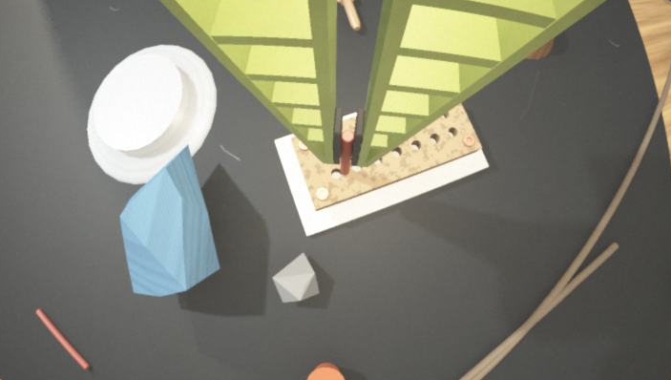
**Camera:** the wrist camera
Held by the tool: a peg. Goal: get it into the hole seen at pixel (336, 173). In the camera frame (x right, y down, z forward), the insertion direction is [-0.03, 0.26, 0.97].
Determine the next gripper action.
Move the peg 3.8 mm to the left and 0.9 mm toward the bottom of the picture. Then push it straight in.
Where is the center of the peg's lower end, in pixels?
(344, 171)
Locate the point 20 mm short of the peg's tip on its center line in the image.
(345, 159)
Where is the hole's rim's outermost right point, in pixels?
(341, 173)
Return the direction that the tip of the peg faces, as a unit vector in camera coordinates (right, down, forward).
[-0.03, 0.26, 0.97]
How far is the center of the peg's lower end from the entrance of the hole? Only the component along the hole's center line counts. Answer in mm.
Unclear from nearly end-on: about 0 to 4 mm. A side view would settle it.
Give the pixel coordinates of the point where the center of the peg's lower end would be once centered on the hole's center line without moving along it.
(336, 173)
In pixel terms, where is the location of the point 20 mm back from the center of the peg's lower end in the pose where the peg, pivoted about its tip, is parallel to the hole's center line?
(345, 159)
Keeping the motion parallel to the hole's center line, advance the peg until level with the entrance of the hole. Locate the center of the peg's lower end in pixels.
(344, 171)
